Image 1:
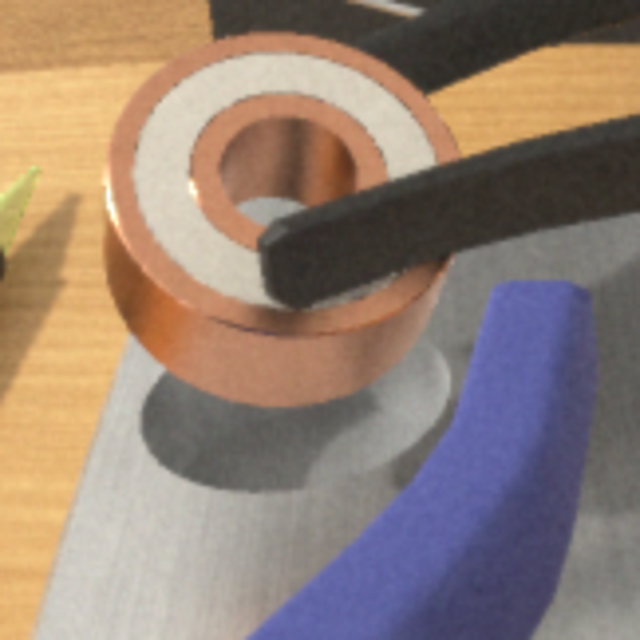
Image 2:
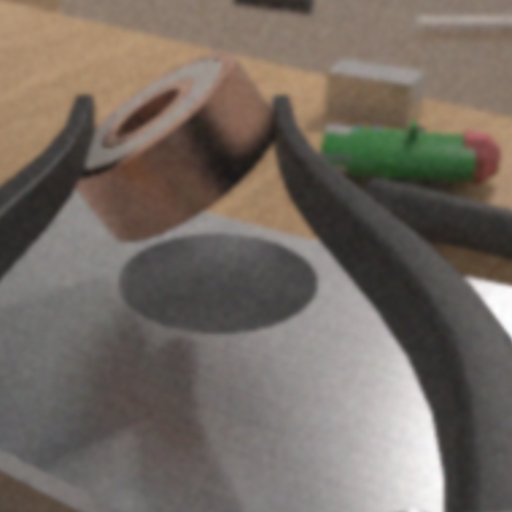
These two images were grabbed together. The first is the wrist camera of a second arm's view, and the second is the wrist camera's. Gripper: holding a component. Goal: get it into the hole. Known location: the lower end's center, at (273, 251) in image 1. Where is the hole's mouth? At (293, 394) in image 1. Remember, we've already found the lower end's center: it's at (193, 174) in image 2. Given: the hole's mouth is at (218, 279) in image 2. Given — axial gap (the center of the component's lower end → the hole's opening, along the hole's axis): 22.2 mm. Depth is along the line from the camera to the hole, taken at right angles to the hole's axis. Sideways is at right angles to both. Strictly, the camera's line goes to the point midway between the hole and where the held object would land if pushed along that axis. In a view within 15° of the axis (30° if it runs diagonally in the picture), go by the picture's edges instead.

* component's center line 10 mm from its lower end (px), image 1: (283, 200)
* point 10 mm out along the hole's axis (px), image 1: (280, 324)
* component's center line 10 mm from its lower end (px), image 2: (163, 133)
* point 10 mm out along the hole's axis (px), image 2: (218, 234)
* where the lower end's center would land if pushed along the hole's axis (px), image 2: (193, 275)
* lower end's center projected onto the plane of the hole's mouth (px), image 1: (302, 415)
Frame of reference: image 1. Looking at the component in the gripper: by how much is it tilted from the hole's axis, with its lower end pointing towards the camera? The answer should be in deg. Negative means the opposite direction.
-32
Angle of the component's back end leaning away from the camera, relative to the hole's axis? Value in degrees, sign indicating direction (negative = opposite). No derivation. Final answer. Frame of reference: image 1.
-32
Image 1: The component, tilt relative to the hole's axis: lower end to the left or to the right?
left
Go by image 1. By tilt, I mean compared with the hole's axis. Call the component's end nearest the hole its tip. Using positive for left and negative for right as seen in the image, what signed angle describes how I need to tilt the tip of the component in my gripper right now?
-11°
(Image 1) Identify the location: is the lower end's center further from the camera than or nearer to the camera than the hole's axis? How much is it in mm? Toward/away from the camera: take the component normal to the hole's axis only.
5.0 mm nearer
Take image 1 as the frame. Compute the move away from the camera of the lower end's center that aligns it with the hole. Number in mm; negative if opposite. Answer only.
5.0
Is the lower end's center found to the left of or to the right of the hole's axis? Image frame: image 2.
left
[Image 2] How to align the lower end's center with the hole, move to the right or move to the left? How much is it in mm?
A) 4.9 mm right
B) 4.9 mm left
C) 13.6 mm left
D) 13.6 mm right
A
